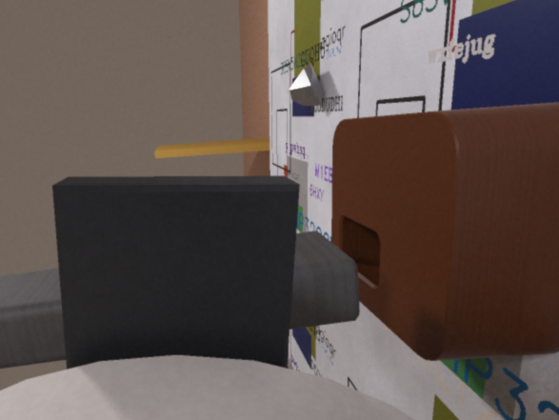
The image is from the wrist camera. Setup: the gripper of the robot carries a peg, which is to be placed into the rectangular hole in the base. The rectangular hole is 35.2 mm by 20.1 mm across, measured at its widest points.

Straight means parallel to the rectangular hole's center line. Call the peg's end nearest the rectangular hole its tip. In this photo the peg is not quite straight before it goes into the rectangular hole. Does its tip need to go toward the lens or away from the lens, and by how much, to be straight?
Away from the lens, 2°
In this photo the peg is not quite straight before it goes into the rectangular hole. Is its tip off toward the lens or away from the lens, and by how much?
Toward the lens, 2°
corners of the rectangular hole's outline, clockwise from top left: [340, 215], [379, 235], [377, 289], [339, 259]
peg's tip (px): [337, 270]
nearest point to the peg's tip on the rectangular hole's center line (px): [306, 252]
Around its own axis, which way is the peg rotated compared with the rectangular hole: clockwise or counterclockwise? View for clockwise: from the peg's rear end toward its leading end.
clockwise
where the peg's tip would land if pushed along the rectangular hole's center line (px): [399, 266]
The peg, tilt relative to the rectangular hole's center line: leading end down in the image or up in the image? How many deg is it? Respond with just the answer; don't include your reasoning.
up, 4°
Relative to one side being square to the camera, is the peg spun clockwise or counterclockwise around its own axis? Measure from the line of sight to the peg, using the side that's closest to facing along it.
clockwise
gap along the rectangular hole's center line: 0.0200 m
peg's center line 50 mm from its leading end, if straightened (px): [182, 280]
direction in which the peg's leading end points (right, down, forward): [0.99, -0.15, -0.04]
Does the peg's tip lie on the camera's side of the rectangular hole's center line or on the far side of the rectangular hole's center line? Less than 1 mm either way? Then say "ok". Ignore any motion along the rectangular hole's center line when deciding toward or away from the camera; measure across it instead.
camera's side
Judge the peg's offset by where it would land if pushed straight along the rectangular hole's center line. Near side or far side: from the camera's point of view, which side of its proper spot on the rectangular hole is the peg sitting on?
Near side
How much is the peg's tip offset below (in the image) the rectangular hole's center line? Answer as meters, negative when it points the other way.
+0.0072
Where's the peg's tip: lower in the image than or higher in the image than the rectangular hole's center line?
lower
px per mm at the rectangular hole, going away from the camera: 1.0
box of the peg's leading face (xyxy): [318, 231, 360, 319]
